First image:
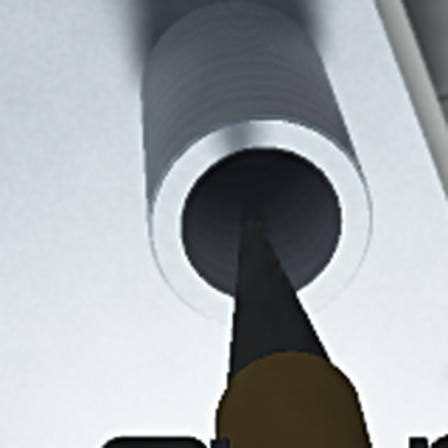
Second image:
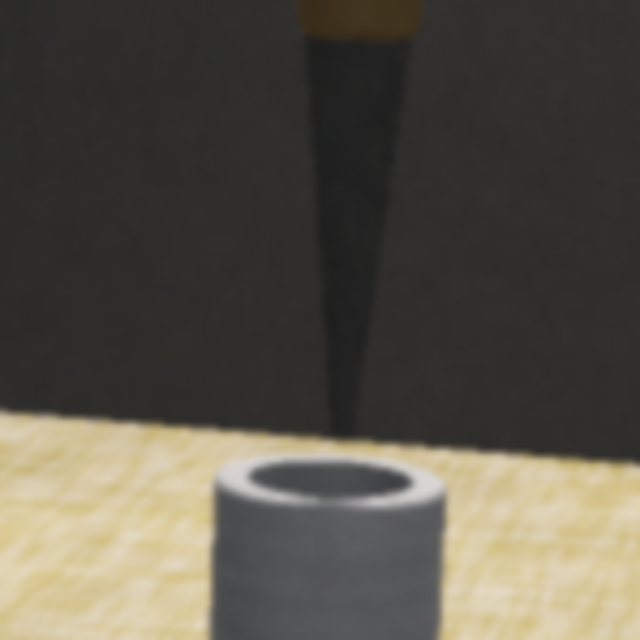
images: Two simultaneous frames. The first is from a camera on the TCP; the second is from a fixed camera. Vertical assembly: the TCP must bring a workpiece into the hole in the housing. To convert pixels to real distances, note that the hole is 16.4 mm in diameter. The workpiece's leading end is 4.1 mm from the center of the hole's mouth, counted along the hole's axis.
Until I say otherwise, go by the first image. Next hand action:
It's lined up and straight, so guide it straight in.
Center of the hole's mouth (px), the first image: (261, 224)
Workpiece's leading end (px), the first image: (251, 229)
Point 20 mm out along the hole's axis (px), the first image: (278, 304)
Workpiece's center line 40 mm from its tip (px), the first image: (288, 422)
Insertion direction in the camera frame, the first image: [-0.12, -0.16, 0.98]
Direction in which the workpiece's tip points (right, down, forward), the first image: [-0.13, -0.18, 0.97]
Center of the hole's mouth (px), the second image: (330, 478)
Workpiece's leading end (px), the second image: (342, 441)
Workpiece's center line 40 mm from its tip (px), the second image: (358, 24)
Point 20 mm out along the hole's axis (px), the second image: (338, 275)
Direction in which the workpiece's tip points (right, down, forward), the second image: [-0.03, 0.99, 0.12]
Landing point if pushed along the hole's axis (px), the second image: (340, 482)
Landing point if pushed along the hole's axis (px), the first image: (248, 214)
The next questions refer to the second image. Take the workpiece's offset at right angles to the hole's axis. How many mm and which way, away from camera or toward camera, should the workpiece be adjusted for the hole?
1.4 mm away from the camera.
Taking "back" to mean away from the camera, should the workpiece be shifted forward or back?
back
